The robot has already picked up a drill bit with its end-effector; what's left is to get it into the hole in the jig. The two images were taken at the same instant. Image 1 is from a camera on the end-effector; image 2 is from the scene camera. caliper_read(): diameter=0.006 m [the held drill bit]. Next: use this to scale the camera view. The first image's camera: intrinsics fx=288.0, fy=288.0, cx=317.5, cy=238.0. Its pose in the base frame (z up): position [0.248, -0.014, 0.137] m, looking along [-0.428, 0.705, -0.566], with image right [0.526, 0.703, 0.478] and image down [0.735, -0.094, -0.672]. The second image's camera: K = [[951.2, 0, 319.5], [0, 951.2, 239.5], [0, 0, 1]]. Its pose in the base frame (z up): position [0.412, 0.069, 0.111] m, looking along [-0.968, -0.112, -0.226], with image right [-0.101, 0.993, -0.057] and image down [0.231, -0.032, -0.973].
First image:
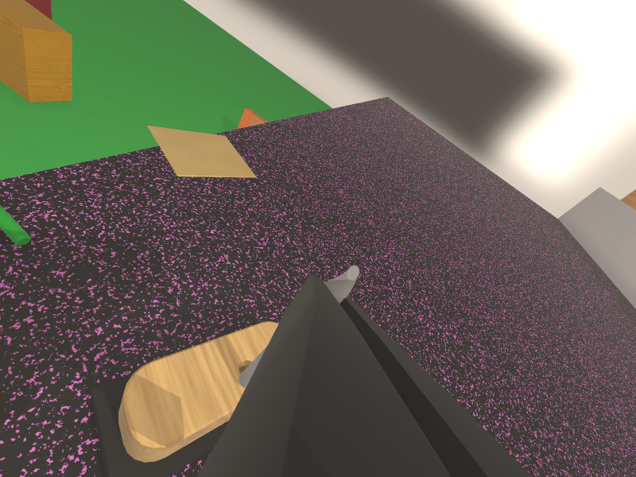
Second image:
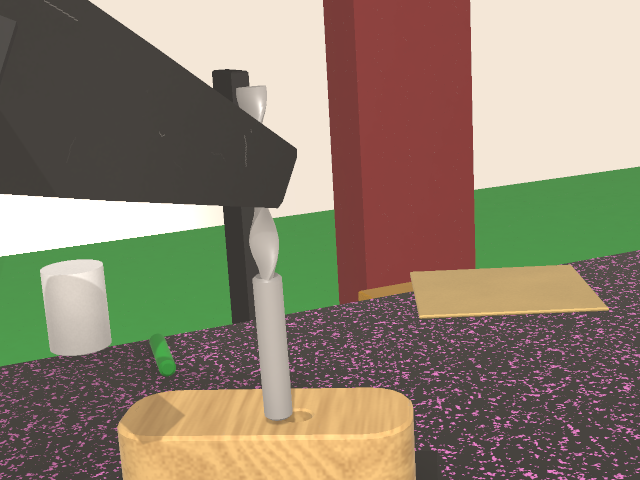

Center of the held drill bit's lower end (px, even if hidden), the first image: [246, 380]
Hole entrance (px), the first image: [248, 368]
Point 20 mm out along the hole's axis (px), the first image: [267, 343]
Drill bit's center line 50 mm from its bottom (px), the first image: [312, 313]
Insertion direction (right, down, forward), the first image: [-0.48, 0.67, 0.57]
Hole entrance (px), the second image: [297, 415]
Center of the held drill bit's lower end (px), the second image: [278, 415]
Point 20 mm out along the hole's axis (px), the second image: [291, 326]
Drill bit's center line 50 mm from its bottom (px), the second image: [259, 184]
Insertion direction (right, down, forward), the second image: [0.06, 0.97, 0.23]
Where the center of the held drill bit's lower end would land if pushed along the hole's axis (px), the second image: [279, 423]
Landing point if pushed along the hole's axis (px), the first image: [244, 381]

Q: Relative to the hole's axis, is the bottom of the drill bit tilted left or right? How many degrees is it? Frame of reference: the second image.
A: Right, 1°

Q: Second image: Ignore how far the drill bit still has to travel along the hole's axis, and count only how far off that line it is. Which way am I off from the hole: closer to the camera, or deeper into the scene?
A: Closer to the camera.

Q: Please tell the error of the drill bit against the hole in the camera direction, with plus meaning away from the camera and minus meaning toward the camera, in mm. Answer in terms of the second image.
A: -3.4 mm

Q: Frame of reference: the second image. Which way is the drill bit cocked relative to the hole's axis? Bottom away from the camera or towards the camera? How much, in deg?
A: Away, 2°

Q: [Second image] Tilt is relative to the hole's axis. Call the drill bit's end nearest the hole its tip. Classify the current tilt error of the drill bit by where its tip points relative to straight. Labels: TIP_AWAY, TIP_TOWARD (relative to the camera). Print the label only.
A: TIP_AWAY
